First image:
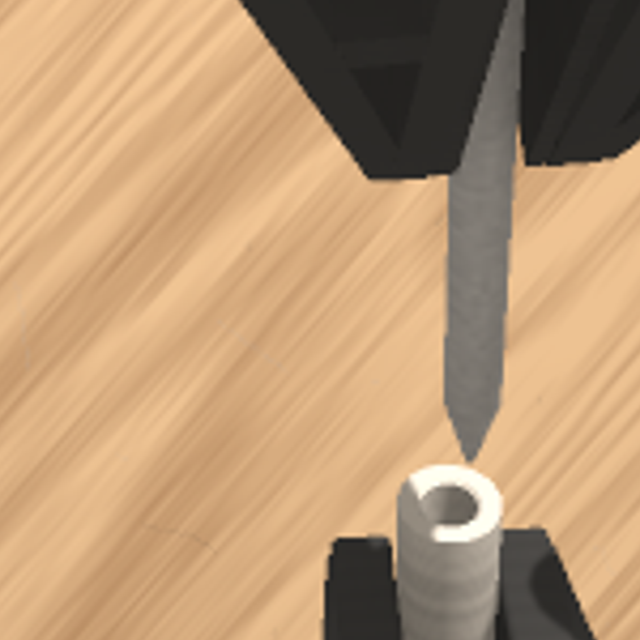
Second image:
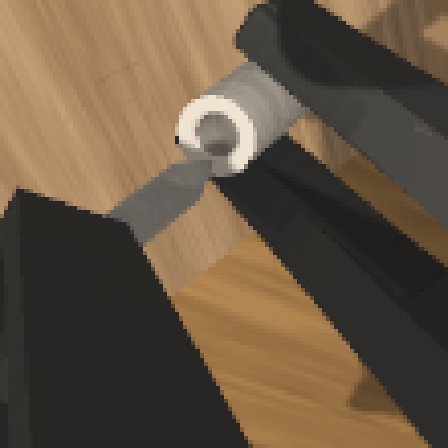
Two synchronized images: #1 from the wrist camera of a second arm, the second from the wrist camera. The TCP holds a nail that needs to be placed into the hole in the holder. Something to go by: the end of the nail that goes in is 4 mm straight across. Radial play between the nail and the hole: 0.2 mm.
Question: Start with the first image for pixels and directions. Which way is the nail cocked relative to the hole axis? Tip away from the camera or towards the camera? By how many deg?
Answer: 0°

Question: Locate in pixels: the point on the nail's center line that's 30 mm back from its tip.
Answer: (484, 111)

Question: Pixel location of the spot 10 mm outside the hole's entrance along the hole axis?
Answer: (452, 408)

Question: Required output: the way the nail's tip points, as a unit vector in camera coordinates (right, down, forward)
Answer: [0.10, 0.80, 0.59]

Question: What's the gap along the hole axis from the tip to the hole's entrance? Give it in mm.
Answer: 6.6 mm

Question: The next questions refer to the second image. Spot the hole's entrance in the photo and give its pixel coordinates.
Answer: (215, 136)

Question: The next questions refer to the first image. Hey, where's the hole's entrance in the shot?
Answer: (449, 502)

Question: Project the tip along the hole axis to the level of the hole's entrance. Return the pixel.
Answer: (467, 522)

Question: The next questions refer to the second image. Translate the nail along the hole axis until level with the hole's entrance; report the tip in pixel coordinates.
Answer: (238, 140)

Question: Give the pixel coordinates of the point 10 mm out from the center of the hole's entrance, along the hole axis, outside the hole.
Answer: (170, 171)

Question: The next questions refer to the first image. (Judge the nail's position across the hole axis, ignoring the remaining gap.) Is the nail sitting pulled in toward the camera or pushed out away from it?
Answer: Pulled in toward the camera, 1.8 mm.

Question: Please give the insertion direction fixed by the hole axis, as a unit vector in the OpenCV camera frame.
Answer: [0.11, 0.80, 0.59]

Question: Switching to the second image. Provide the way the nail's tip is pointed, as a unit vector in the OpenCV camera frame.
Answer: [0.50, -0.40, 0.77]

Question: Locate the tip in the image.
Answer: (209, 163)

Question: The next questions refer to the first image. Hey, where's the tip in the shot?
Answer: (469, 460)

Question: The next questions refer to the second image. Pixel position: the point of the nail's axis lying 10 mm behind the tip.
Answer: (161, 200)

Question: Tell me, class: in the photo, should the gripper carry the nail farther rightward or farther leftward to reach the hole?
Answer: It should carry it farther leftward.
